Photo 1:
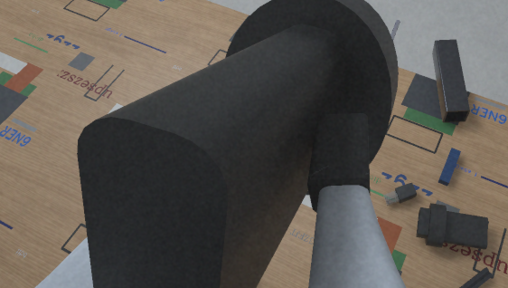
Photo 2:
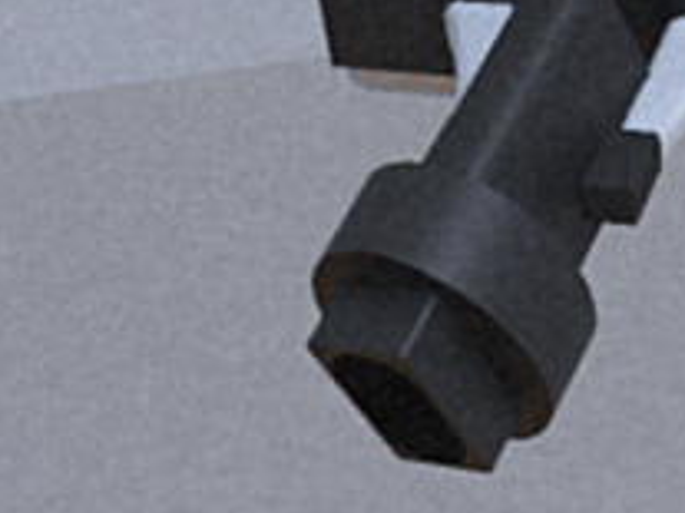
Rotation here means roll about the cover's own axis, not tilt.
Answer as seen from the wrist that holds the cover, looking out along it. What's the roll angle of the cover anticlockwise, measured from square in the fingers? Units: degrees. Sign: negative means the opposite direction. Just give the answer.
-16

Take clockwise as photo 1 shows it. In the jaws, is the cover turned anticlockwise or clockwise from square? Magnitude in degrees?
clockwise, 16°

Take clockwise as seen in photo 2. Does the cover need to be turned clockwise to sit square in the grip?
yes
